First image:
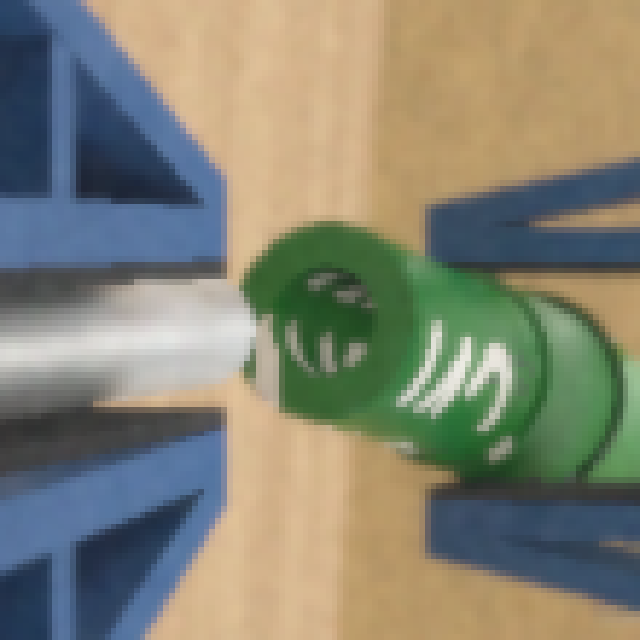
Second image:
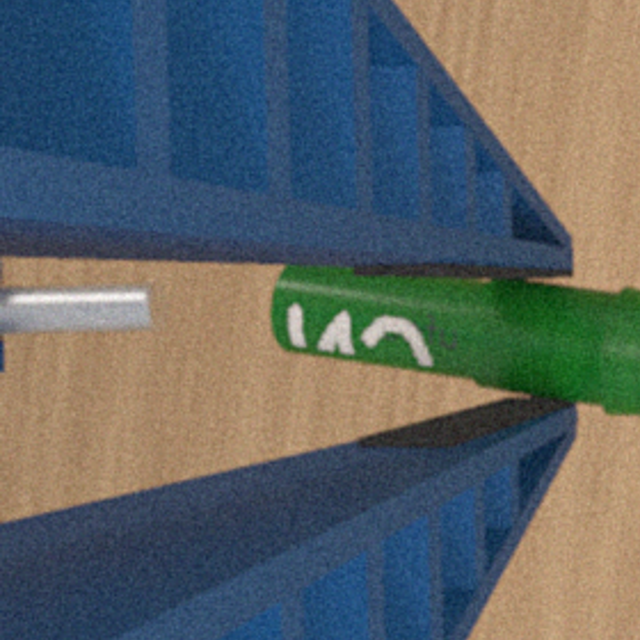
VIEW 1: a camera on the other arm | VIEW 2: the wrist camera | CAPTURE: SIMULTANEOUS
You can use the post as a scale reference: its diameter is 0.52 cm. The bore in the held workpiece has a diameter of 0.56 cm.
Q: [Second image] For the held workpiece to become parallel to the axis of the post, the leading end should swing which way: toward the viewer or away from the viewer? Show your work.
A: If it were straight, the held workpiece would be seen about 69° from end-on
It's seen about 62° from end-on
Its rear end leans 69 - 62 = 7° toward the viewer, so its leading end points away from the viewer
Final answer: Toward
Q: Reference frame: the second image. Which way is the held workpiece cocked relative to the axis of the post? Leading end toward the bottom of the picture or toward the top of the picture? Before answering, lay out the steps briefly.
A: Leading end at (294, 303)
30 mm back along its center line: (568, 343)
If it were straight, that would be at (579, 297)
The difference has a component of 45.2 px toward the bottom of the picture
At about 9.74 px/mm, that's 45.2 / 9.74 = 4.6 mm
Its rear end leans asin(4.6 / 30) = 9° that way, so its leading end points toward the top of the picture
Final answer: Up
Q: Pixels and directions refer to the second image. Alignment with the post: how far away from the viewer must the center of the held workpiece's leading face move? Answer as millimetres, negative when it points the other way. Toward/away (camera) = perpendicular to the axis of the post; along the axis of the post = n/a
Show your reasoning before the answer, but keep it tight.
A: The second image: leading end at (294, 303), post at (159, 306)
The first image: leading end at (323, 320), post at (202, 330)
Let g be the gap along the axis, d the offset away from the second image's camera, and s the offset downward in the second image
s ≈ -0.1 mm
In the second image it looks 12.9 mm out along the axis: 0.89 g + 0.45 d = 12.9
In the first image it looks 6.2 mm out along the axis: 0.27 g - 0.96 d - 0.1 s = 6.2
Solving: g = 15.5 mm, d = -2.1 mm
Final answer: +2.1
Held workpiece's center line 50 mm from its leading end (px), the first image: (586, 419)
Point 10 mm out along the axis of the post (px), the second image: (251, 305)
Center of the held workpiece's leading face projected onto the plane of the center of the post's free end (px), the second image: (149, 306)
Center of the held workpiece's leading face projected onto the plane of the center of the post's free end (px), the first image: (245, 328)
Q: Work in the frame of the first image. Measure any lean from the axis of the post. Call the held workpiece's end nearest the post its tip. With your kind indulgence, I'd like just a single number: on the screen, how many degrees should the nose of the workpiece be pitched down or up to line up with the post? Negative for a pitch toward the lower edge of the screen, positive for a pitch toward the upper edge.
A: -10°
